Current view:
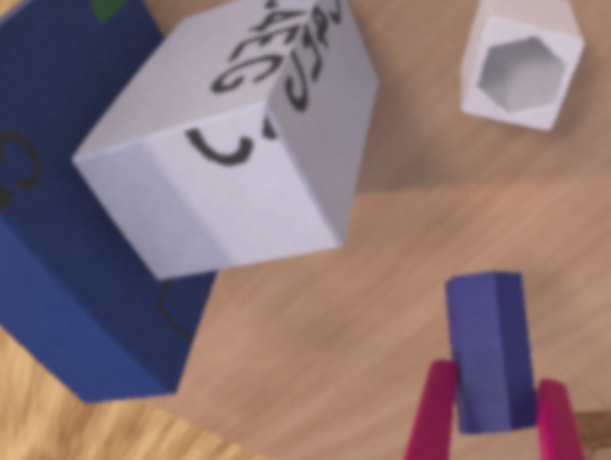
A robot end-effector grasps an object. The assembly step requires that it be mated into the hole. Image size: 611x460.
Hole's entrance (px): (521, 77)
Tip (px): (482, 278)
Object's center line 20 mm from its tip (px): (492, 374)
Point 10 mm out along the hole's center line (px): (526, 106)
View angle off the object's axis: 80°
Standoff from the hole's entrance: 11.5 mm
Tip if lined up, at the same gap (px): (527, 111)
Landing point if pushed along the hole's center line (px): (481, 239)
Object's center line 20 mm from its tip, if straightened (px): (485, 356)
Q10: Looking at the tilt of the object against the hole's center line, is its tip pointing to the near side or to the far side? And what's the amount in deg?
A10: 33° to the near side
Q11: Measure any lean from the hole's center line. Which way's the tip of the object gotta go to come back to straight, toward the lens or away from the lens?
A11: Away
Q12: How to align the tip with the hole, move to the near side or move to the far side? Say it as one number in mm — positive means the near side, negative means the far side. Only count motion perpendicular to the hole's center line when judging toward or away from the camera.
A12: 39.9
